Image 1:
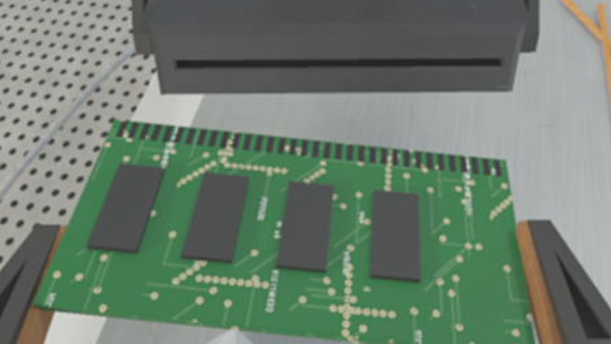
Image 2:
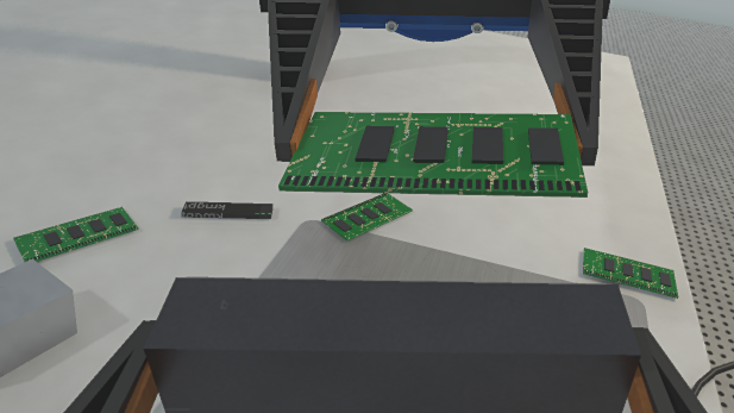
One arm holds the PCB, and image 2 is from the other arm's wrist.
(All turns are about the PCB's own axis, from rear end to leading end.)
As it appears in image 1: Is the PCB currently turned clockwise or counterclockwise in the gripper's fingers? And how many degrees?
clockwise, 3.4 degrees
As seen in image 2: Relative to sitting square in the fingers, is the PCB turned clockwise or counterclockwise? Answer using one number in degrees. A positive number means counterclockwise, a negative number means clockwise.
3.4
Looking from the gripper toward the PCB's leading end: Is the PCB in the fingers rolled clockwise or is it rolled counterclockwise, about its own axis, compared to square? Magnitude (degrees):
clockwise, 3.4 degrees
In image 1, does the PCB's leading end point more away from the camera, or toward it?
away
